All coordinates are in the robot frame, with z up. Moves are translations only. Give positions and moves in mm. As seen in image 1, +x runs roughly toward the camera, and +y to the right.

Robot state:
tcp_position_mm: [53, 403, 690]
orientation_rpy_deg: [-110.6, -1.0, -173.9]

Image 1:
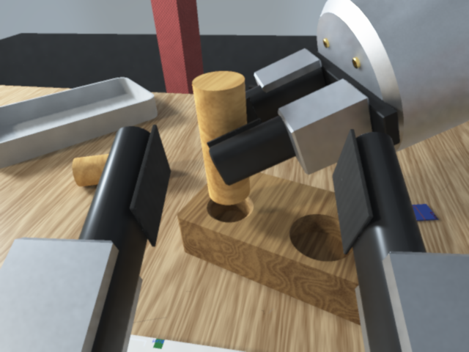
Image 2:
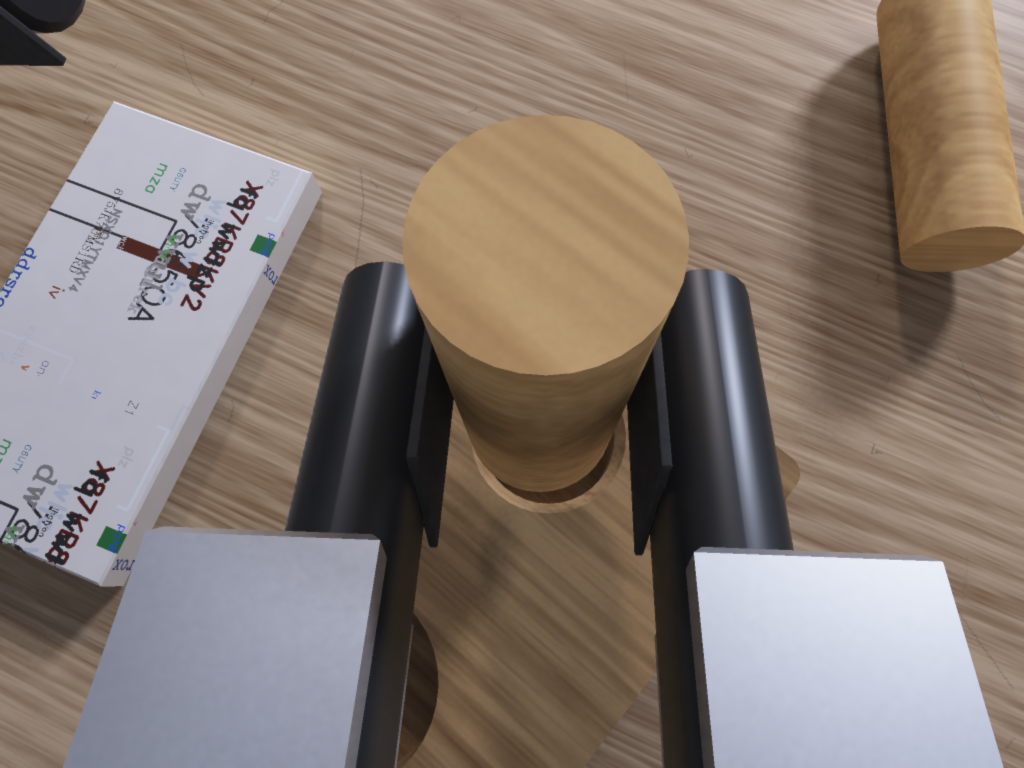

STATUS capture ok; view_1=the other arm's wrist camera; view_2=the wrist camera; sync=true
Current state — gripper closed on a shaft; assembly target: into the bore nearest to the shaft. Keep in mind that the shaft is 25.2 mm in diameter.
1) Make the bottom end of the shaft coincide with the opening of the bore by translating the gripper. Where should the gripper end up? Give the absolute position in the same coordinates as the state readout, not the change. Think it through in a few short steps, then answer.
Now at [53, 403, 690]
Move by [-2, 0, -14]
x: 53 - 2 = 51
y: 403 + 0 = 403
z: 690 - 14 = 676
Answer: [51, 403, 676]
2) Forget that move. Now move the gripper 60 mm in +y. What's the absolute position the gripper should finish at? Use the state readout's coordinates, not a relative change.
[53, 463, 690]
